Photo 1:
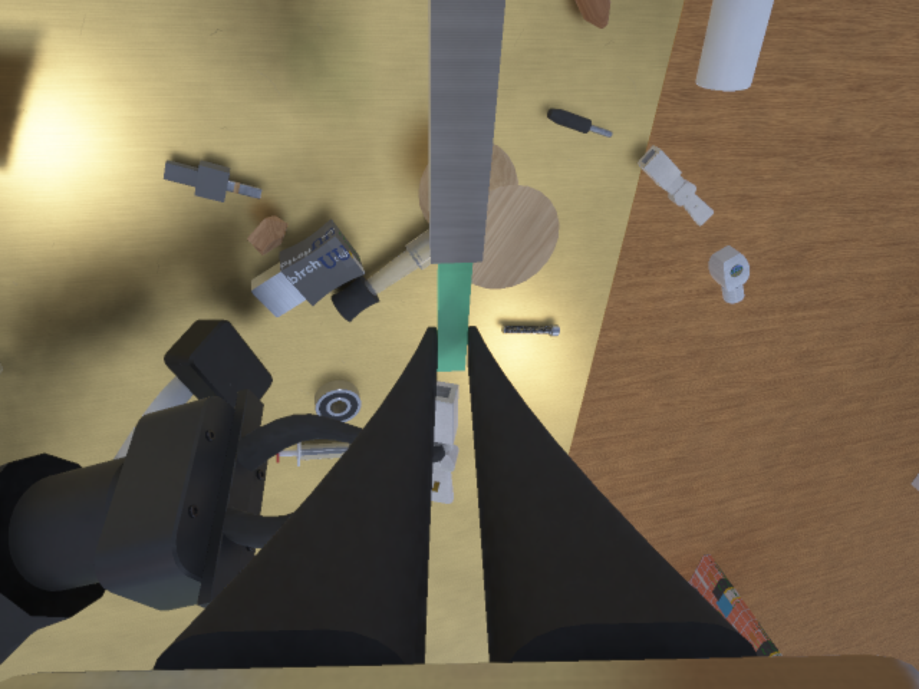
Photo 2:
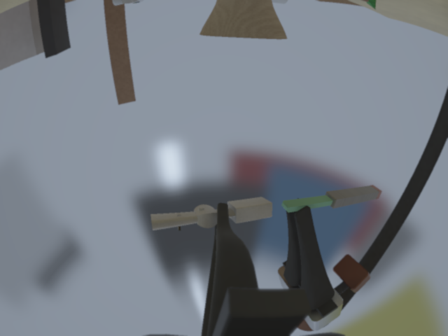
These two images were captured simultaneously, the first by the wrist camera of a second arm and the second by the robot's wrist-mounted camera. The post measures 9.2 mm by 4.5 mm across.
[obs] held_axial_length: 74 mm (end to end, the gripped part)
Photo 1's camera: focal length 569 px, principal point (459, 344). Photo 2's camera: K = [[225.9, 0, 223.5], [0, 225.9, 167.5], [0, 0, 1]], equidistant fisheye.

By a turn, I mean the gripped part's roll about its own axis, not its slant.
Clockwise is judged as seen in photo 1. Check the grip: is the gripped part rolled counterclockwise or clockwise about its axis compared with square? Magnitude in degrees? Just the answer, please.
Clockwise, 16.9°
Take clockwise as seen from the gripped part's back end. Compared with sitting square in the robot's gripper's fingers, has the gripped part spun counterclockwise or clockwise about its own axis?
Counterclockwise
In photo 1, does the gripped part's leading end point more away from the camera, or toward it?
Toward
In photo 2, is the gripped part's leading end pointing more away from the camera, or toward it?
Away
